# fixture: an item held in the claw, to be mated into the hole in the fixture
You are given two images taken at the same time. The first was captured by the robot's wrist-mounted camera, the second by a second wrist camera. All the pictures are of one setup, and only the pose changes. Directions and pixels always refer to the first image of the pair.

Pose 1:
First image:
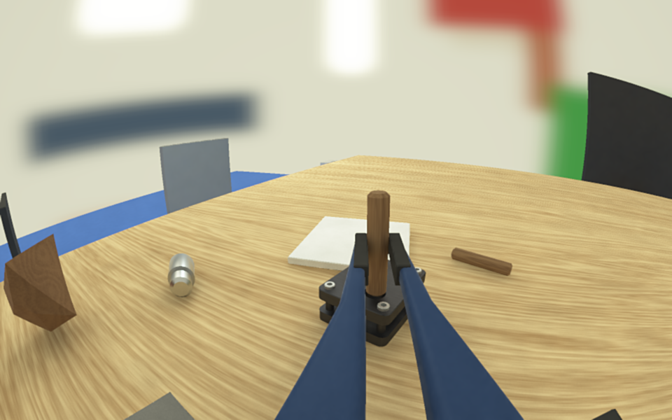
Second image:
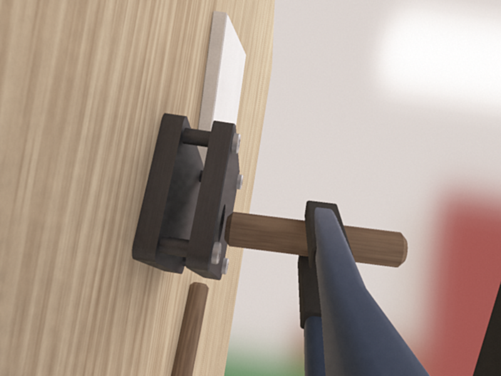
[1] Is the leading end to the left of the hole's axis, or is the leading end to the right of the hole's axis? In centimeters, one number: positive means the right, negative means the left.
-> 0.06
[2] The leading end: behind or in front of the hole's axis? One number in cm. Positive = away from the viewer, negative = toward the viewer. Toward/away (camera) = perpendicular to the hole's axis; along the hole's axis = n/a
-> -0.24
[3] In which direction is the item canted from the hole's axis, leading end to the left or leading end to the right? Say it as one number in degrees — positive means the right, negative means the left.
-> 2.0
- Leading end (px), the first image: x=376, y=292
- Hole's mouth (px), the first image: x=374, y=292
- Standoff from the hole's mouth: 0.17 cm

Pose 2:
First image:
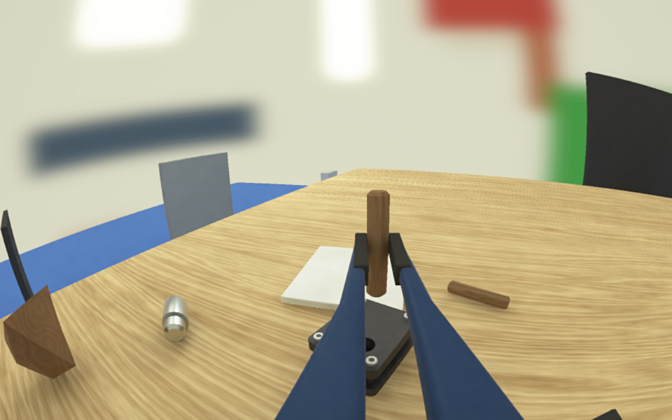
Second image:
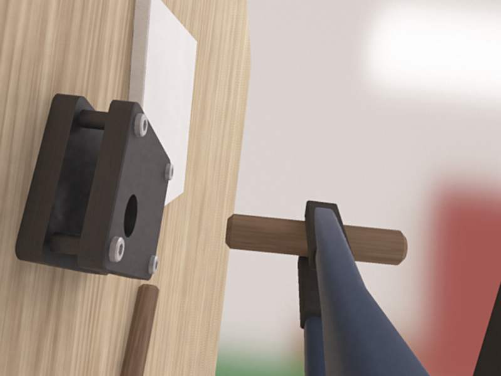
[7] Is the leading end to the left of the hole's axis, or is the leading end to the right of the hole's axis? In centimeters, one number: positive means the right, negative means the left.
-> 0.53
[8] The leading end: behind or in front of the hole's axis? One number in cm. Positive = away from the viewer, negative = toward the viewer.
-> 1.13
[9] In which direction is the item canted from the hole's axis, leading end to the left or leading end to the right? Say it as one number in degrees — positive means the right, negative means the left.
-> 0.2
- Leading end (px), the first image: x=376, y=293
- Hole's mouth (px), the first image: x=364, y=344
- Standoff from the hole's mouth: 2.57 cm

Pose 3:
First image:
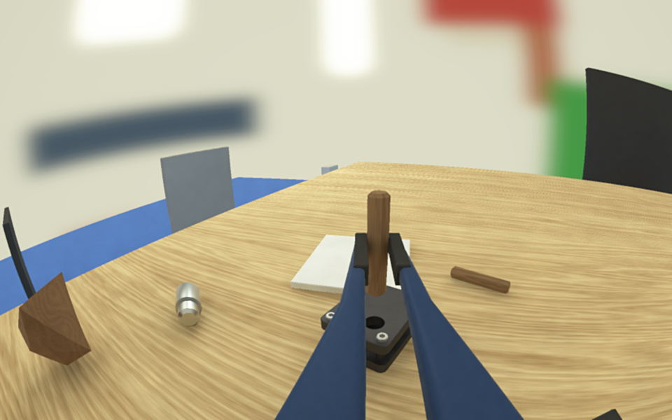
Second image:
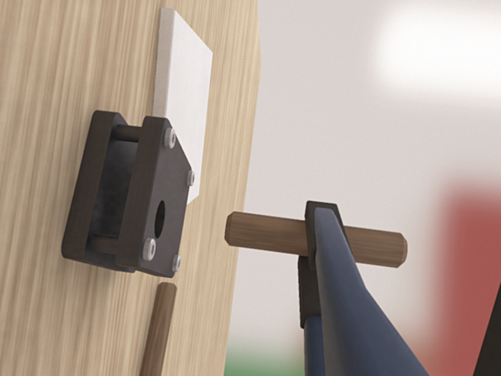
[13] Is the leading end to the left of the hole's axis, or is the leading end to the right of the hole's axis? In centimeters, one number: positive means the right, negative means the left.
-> 0.00
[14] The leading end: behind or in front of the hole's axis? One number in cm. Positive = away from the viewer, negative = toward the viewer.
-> 0.01
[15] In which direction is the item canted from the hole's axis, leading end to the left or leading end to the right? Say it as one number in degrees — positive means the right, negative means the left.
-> -0.4
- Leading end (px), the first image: x=375, y=292
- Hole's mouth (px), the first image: x=374, y=322
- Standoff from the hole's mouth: 2.05 cm

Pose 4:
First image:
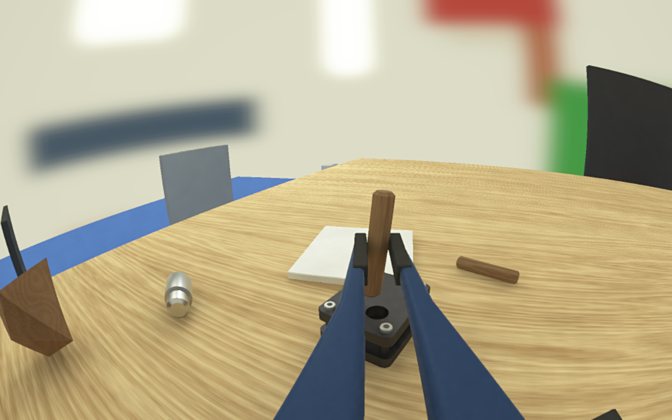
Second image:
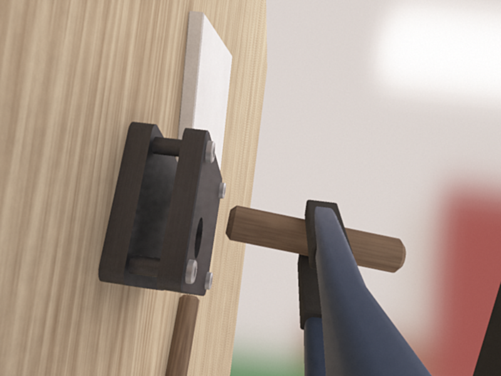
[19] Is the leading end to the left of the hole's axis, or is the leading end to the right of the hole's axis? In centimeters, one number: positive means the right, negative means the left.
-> -0.39
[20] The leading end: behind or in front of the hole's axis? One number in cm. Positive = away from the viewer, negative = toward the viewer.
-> 0.63
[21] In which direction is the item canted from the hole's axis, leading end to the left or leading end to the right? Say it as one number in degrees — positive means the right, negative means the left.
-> -6.0
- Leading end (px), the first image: x=370, y=293
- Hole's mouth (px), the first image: x=377, y=312
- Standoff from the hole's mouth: 0.73 cm
